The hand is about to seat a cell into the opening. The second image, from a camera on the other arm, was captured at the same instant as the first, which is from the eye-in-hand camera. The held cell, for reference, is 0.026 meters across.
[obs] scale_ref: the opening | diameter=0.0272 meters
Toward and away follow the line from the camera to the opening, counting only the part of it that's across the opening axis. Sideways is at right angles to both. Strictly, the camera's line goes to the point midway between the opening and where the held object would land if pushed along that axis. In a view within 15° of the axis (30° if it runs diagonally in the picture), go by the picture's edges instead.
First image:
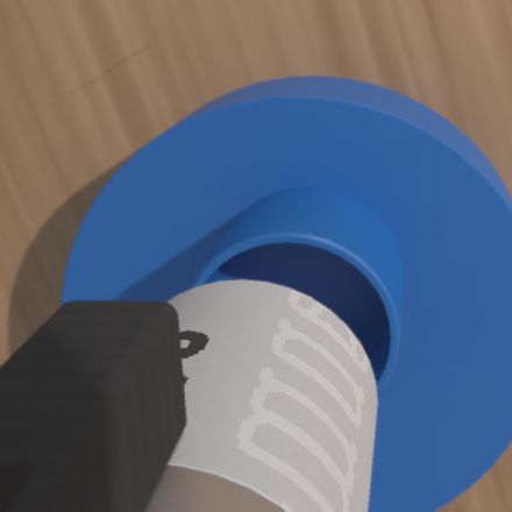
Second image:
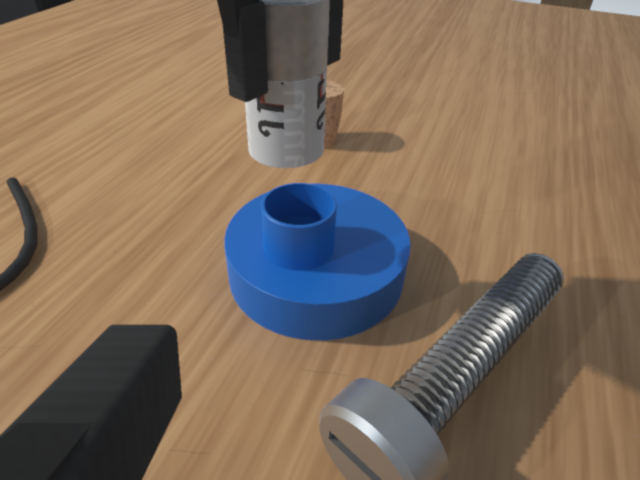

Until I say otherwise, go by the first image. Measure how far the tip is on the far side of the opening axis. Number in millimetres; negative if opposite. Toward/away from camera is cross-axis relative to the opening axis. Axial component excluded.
-6.4
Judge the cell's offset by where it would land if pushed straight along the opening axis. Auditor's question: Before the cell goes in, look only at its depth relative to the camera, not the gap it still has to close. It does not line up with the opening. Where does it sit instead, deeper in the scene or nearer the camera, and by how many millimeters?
Nearer the camera, 6.4 mm
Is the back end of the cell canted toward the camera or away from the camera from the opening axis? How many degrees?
0°
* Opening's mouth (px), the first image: [290, 337]
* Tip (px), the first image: [248, 398]
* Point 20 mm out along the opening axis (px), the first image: [262, 419]
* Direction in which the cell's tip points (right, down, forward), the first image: [0.00, -0.25, 0.97]
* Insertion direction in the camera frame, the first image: [0.00, -0.25, 0.97]
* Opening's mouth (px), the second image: [299, 203]
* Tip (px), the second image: [286, 149]
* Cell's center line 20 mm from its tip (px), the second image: [285, 93]
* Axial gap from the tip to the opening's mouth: 26.9 mm
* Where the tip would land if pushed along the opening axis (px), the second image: [287, 211]
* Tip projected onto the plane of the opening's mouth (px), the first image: [289, 291]
